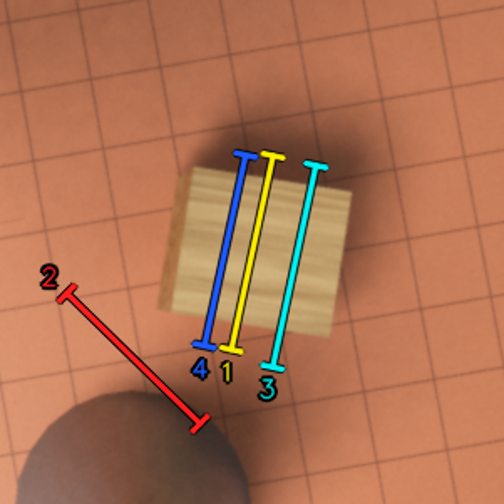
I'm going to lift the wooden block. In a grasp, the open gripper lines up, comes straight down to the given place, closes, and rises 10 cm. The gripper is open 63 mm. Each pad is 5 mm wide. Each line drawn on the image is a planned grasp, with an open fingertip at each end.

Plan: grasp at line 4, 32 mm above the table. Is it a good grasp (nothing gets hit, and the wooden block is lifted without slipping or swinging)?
Yes.
